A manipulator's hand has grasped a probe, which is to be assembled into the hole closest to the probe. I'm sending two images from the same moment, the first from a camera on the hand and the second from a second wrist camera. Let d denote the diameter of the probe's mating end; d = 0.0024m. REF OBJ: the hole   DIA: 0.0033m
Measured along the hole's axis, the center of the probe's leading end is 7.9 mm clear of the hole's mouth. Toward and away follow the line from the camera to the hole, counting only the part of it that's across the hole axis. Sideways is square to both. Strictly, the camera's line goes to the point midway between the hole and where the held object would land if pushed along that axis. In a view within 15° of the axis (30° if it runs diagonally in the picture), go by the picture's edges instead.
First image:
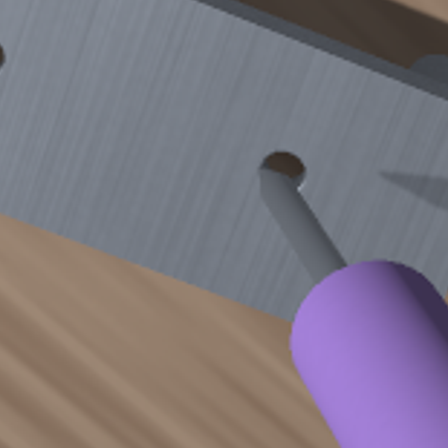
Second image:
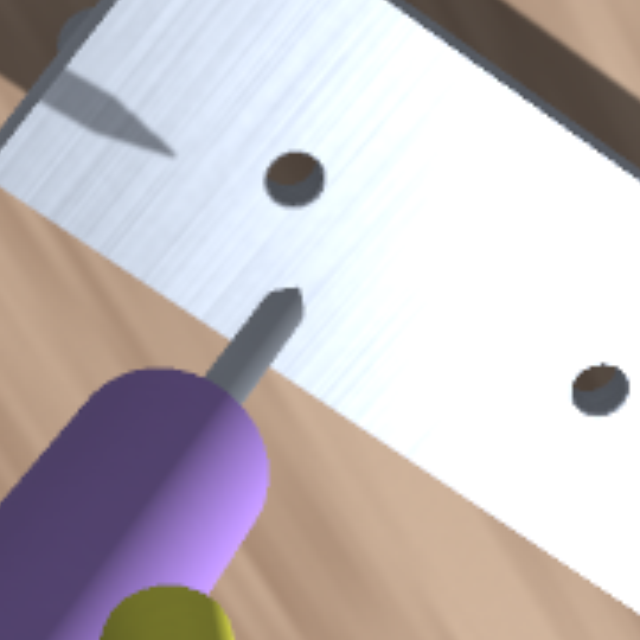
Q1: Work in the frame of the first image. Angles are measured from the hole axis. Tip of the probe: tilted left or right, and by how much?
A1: Left by 20°

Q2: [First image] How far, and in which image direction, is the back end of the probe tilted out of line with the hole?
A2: 20° to the right

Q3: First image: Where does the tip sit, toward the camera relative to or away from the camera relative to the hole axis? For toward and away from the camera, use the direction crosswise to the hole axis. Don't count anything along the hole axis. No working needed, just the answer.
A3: Toward

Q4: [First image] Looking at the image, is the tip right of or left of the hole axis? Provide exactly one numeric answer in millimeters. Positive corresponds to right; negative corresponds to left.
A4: -1.3

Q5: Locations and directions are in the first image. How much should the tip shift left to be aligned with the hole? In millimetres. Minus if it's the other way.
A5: -1.3
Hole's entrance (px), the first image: (283, 172)
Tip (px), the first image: (264, 170)
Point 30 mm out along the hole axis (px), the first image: (226, 347)
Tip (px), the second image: (297, 290)
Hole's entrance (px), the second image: (294, 180)
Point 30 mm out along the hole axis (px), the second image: (363, 420)
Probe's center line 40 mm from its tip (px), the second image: (93, 565)
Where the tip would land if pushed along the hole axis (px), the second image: (282, 232)
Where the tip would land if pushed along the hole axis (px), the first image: (277, 131)

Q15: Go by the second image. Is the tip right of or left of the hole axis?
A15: Left

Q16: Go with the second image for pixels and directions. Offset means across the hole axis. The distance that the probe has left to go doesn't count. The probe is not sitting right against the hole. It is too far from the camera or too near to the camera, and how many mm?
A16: Too far from the camera, by 3.0 mm.

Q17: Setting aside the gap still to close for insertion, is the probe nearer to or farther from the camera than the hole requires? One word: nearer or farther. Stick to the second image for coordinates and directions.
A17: farther
